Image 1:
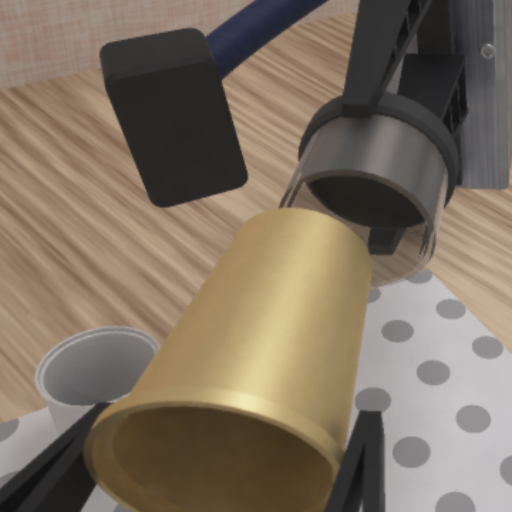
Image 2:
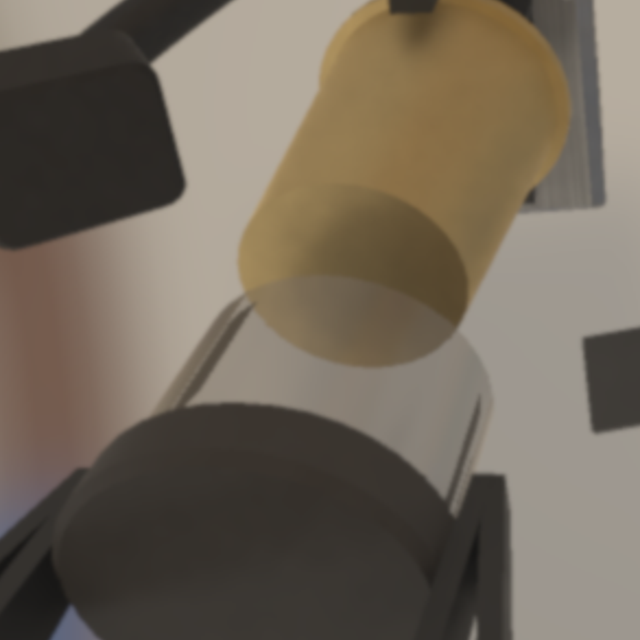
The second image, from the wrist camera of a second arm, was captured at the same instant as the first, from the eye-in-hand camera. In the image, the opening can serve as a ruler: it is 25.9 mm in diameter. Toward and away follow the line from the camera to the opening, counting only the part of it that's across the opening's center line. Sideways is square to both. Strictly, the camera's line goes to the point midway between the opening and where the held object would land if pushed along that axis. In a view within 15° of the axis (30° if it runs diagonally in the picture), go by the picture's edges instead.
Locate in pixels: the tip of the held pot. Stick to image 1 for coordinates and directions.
(304, 260)

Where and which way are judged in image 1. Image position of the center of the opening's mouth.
(357, 232)

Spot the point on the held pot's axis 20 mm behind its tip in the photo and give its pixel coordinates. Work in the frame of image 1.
(268, 352)

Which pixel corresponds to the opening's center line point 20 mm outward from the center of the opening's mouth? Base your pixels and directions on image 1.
(329, 316)

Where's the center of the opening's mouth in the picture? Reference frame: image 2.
(348, 390)

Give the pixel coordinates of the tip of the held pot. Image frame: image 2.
(354, 280)

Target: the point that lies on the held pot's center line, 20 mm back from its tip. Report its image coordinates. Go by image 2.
(406, 179)

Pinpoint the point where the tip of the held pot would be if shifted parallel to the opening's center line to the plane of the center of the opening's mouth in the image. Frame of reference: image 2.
(324, 335)

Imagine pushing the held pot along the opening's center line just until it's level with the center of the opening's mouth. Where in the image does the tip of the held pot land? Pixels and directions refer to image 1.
(317, 226)

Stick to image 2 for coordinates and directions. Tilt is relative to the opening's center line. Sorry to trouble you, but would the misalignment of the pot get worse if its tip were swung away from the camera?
No

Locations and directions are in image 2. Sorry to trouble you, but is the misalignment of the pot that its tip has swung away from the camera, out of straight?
No

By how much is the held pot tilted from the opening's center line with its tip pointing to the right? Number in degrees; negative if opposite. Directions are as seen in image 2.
0

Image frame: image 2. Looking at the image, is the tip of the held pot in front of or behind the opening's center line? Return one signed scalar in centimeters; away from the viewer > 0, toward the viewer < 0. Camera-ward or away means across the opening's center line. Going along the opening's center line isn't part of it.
-0.57

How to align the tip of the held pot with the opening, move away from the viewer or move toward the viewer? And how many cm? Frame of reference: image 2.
0.57 cm away

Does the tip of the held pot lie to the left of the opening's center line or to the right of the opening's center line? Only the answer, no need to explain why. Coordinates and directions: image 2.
left

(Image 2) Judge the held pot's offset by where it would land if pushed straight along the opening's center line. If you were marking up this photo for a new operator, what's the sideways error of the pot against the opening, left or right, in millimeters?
Left, 4.4 mm

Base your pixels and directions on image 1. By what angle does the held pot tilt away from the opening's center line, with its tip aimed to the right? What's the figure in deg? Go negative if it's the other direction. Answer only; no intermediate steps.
-1

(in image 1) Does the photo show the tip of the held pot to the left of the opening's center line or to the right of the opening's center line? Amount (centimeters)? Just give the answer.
0.69 cm left

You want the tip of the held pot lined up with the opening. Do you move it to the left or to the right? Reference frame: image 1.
right
